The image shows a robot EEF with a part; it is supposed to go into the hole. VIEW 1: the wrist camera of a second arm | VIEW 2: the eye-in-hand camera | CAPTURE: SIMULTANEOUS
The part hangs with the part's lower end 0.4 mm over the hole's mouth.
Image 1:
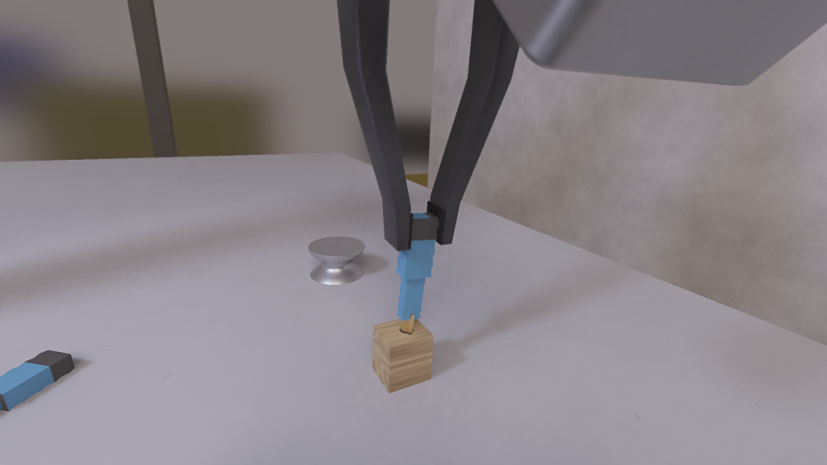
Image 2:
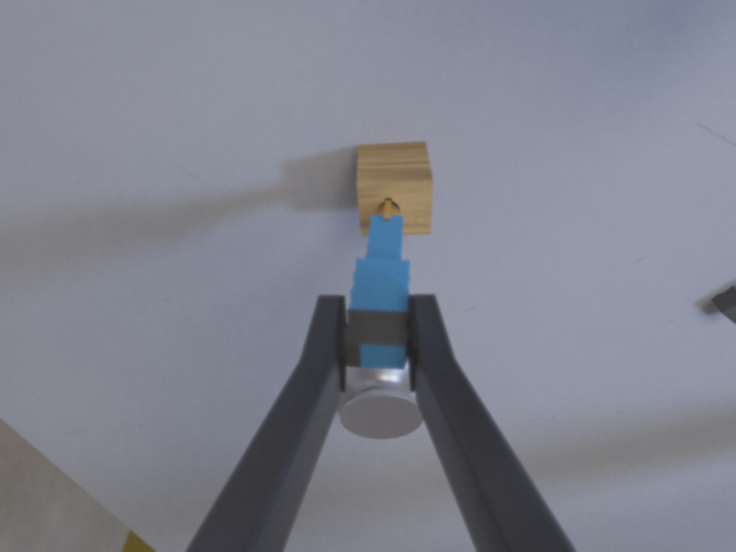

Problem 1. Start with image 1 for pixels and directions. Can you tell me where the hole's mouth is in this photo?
(406, 329)
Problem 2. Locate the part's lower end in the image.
(406, 328)
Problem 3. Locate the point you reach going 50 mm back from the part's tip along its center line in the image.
(419, 230)
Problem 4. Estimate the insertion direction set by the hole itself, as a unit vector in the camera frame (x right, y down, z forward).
[-0.04, 0.95, 0.32]
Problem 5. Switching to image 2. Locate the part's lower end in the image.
(388, 211)
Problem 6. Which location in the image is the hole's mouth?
(388, 210)
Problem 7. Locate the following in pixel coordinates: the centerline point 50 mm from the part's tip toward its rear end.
(377, 333)
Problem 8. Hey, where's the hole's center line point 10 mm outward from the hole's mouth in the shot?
(389, 229)
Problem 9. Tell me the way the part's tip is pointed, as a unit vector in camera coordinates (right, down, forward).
[0.08, -0.67, 0.74]
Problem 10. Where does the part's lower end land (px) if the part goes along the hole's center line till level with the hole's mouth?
(388, 210)
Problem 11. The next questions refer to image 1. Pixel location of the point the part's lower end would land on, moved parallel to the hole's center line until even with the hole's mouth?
(406, 329)
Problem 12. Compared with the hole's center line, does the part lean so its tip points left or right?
Left
